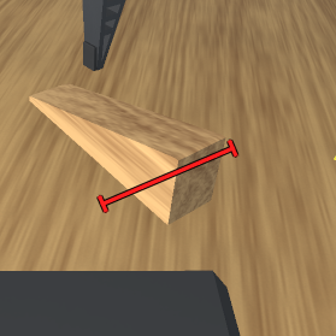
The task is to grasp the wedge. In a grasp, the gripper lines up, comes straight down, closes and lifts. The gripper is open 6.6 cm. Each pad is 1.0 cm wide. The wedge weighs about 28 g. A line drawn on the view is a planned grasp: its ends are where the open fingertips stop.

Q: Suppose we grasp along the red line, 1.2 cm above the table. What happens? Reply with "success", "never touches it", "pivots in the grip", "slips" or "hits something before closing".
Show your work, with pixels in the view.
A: Open fingertips: [102, 203] and [232, 148]
Way in: clear.
The fingers overlap it by 1.9 cm from their tips.
Width at the pads: 2.4 cm
Once gripped, the pads press on it head-on.
Weight: about 28 g
Center of mass: [130, 141], 2.7 cm horizontally from the middle of where it's gripped
The pads can hold that.
Answer: success
